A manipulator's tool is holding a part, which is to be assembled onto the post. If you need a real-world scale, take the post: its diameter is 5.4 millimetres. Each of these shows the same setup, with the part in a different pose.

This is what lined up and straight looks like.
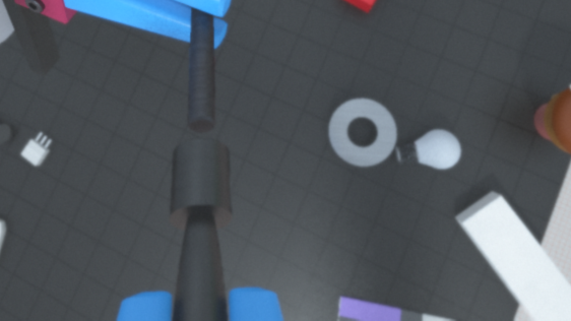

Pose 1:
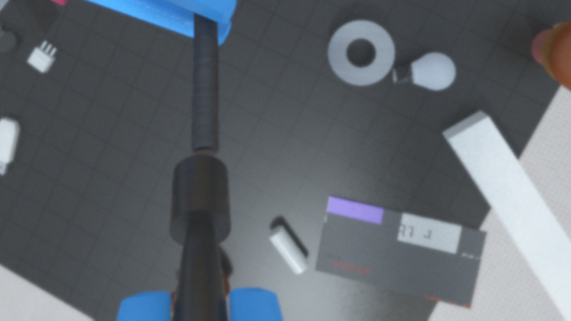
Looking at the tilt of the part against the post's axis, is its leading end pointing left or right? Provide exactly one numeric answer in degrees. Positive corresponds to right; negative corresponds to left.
0
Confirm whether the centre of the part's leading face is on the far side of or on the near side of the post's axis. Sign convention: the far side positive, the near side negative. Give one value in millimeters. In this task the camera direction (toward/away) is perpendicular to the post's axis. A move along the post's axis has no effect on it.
1

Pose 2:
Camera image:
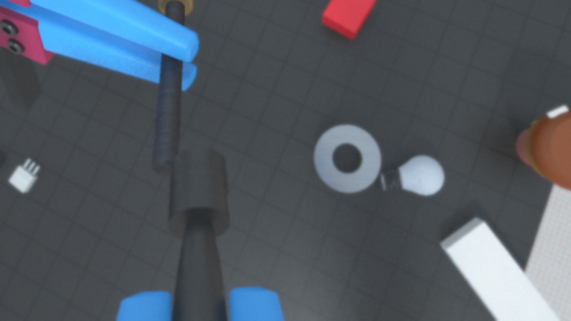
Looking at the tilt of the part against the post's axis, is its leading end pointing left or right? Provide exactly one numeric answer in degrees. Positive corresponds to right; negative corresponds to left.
0
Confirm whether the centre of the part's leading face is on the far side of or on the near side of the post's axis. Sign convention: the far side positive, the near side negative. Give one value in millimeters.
-9

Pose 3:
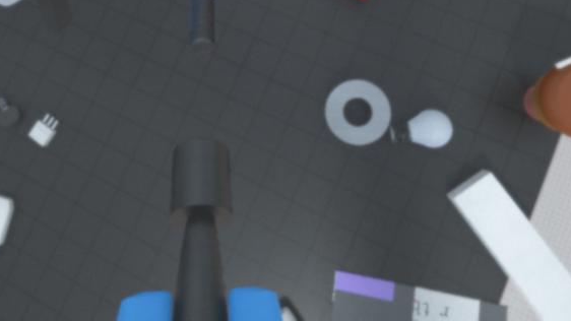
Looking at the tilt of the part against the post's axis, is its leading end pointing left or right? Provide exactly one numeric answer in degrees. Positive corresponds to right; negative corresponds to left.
0
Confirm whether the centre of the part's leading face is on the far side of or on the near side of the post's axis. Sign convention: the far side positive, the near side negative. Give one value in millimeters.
0

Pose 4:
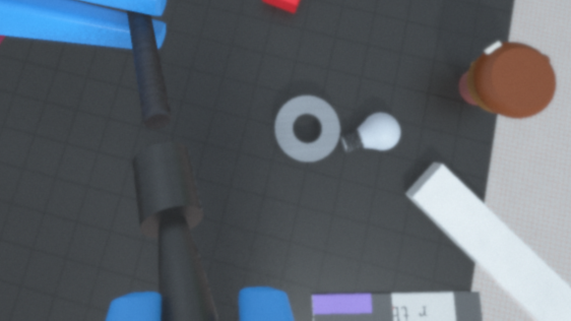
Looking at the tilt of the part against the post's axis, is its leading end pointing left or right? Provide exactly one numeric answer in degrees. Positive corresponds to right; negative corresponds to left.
0
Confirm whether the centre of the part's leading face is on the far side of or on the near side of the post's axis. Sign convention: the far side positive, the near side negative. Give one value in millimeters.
1

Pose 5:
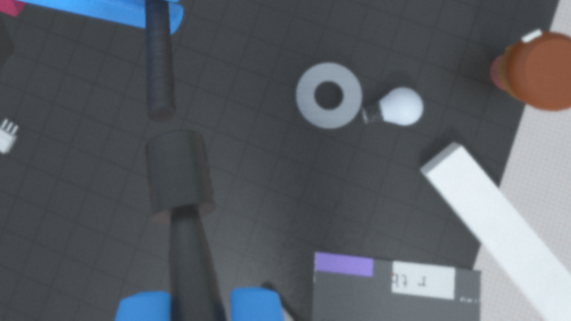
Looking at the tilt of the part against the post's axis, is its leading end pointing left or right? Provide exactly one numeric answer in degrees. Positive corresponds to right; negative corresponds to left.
-4
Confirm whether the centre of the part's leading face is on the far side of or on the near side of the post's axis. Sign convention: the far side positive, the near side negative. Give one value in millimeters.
-4

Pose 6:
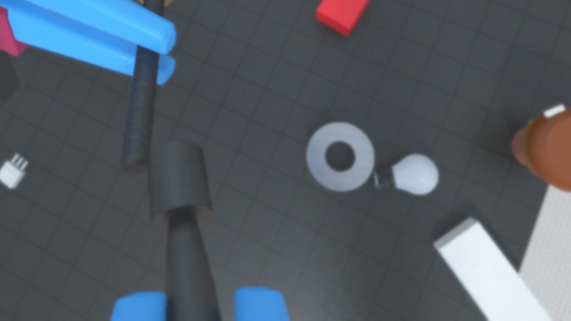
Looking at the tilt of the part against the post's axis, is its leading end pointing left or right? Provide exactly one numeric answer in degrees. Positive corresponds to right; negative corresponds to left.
-8
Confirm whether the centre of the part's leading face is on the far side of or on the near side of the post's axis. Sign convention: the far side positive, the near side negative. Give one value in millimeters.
-6

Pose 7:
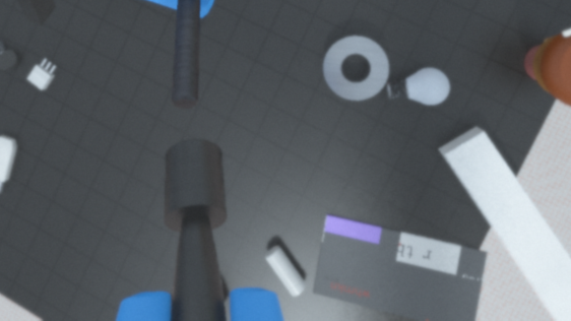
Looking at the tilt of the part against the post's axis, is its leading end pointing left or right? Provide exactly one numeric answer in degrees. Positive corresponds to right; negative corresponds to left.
-3
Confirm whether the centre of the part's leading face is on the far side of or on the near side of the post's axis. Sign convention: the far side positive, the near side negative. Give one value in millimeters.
-4
